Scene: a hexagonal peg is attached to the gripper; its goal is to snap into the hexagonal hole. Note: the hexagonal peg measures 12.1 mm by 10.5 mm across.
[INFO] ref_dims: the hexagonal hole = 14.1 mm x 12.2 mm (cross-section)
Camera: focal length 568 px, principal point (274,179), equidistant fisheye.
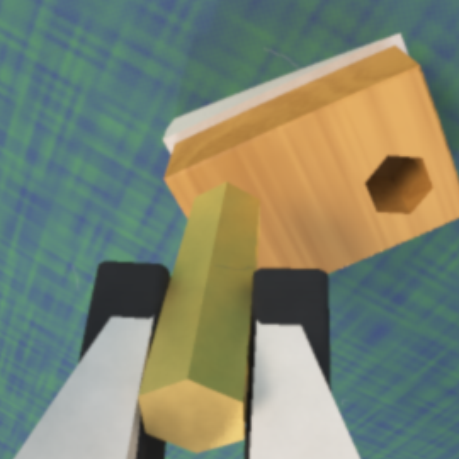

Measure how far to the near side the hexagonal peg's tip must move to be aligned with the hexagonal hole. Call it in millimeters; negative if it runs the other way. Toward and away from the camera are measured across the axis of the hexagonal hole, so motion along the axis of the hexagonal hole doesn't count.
-11.3
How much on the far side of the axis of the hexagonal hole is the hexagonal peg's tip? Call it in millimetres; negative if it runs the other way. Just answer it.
-11.3
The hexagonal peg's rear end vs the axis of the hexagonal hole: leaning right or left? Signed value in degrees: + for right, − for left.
-4
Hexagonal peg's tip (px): (227,215)
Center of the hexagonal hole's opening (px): (399,185)
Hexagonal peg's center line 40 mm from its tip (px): (194,404)
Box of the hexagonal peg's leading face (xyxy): [194, 183, 260, 244]
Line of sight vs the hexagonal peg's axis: 30°
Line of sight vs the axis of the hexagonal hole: 30°
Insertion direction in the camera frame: [-0.05, -0.42, 0.91]
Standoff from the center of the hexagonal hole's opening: 15.4 mm
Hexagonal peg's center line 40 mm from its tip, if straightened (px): (219,398)
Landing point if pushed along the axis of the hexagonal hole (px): (229,175)
